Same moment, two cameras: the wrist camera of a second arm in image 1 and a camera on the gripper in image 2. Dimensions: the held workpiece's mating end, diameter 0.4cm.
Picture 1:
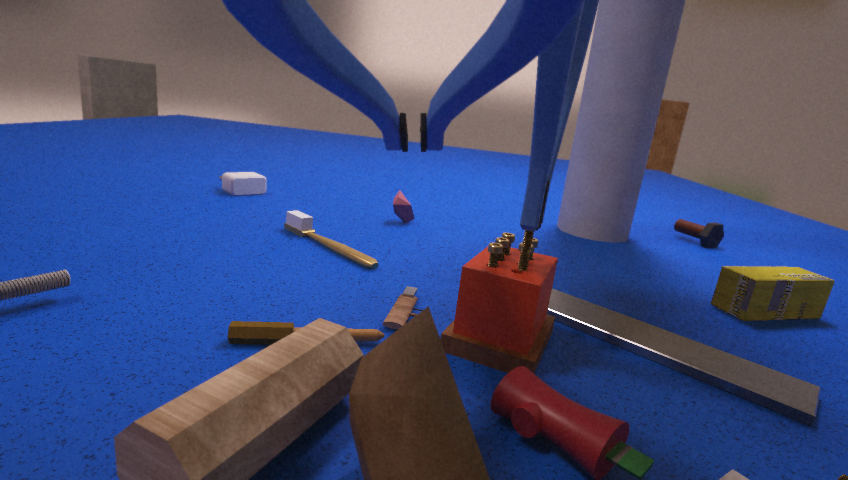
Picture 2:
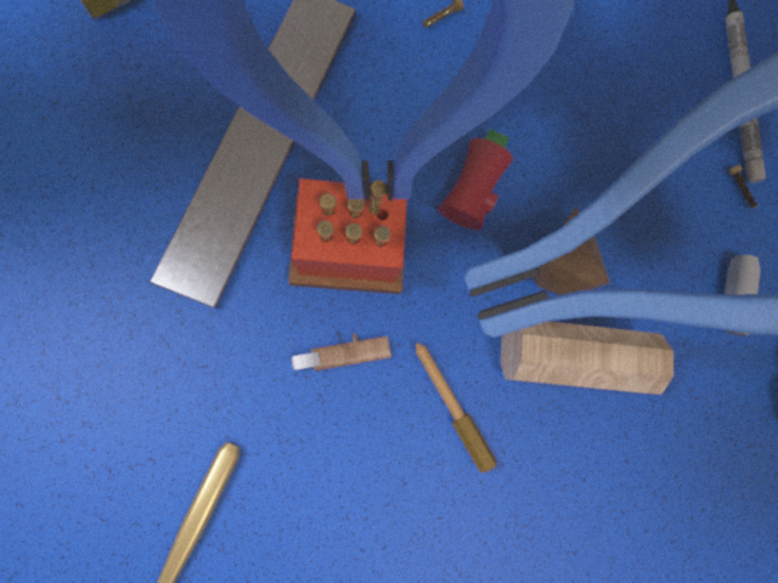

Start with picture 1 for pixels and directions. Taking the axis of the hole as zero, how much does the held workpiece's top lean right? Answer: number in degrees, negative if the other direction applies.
0

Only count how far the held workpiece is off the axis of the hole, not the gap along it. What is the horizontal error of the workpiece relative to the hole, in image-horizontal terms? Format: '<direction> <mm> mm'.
right 2.0 mm

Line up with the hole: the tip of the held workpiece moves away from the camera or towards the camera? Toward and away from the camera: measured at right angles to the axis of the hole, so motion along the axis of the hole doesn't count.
towards

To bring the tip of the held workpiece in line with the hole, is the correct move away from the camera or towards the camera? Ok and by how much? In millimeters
towards, 3.1 mm
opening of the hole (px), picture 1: [517, 271]
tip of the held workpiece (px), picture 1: [522, 269]
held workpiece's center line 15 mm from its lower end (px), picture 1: [528, 235]
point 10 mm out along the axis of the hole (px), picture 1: [521, 248]
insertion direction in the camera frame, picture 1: [-0.11, 0.95, 0.28]
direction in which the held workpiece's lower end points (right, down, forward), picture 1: [-0.11, 0.95, 0.28]
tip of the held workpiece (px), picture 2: [374, 209]
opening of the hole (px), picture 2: [382, 214]
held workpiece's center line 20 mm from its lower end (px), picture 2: [378, 191]
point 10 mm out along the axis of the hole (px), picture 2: [384, 205]
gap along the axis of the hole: 0.2 mm
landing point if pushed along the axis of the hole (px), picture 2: [374, 209]
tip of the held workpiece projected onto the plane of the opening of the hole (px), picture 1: [522, 269]

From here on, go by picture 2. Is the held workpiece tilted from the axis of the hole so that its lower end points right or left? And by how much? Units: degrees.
0 degrees
